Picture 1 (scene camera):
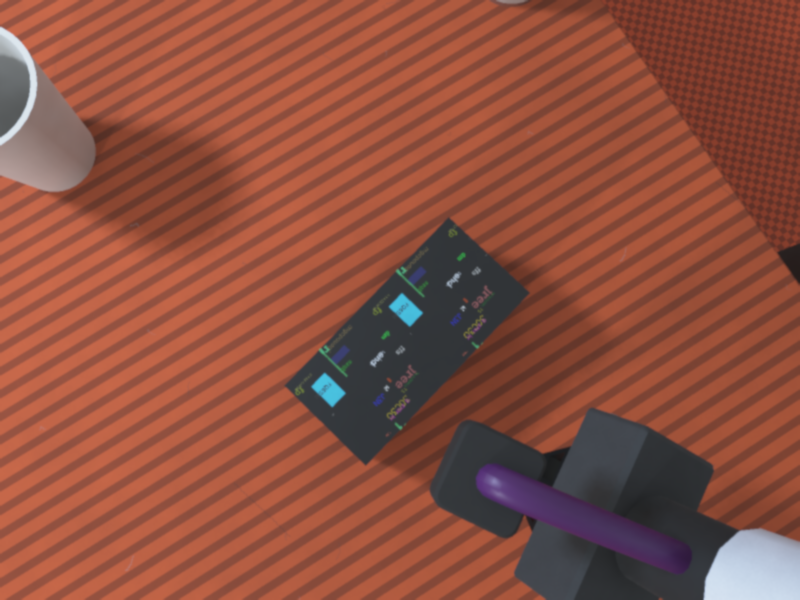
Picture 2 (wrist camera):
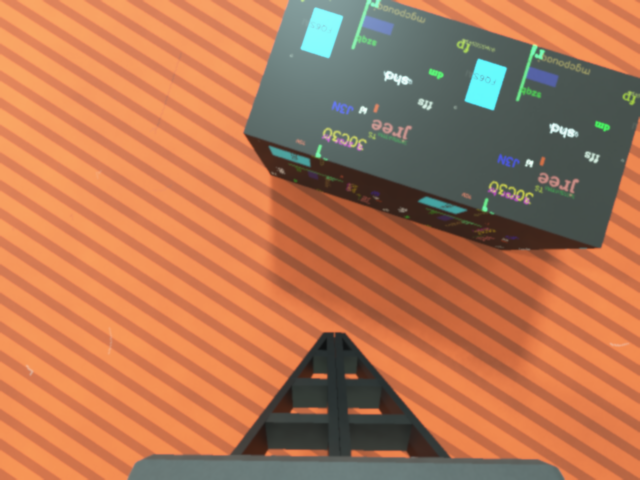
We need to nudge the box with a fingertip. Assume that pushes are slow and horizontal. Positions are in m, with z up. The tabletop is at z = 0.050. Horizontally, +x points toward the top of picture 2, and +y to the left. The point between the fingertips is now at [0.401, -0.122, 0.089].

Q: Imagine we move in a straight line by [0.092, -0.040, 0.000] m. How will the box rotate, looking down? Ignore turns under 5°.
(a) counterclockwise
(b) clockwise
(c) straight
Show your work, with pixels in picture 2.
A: The push goes from [333, 339] to [419, 137].
In picture 2, it goes mostly up.
The center of mass is at [420, 138]. Projected to the push's height, it's at [424, 133].
The push's line passes through the center of mass.
Pushing up, through the center of mass, slides it with almost no turn.
Answer: c

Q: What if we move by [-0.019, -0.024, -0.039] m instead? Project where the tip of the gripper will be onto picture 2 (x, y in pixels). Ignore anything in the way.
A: [372, 354]

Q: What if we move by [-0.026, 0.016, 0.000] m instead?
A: [297, 398]

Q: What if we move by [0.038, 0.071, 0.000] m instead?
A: [179, 254]

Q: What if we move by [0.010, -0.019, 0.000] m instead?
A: [375, 316]

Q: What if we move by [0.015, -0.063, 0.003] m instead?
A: [476, 306]
